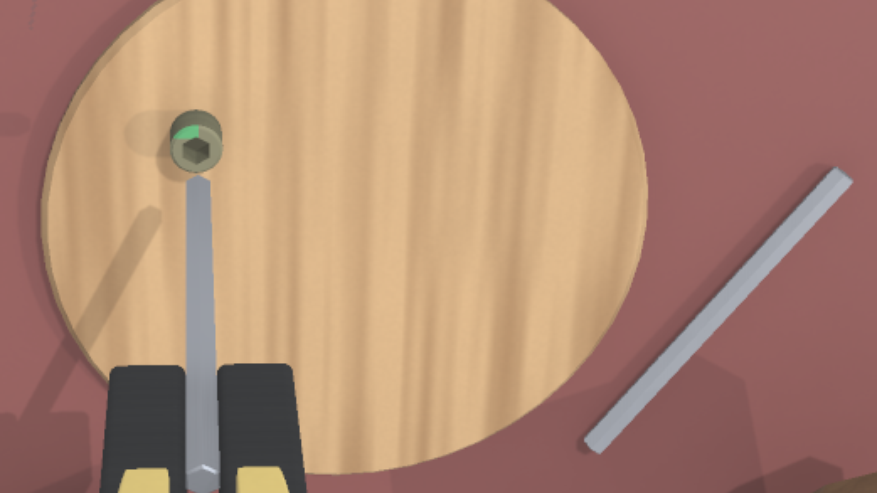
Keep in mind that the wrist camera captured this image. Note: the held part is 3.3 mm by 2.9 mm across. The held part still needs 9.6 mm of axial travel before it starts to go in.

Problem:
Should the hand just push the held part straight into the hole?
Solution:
Yes. It's lined up and straight, so guide it straight in.
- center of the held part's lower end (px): (198, 186)
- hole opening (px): (196, 150)
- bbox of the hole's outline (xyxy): [182, 137, 209, 163]
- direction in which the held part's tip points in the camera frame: [-0.01, -0.36, 0.93]
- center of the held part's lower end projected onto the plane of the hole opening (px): (197, 150)
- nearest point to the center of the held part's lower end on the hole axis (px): (196, 187)
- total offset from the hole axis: 0.2 mm
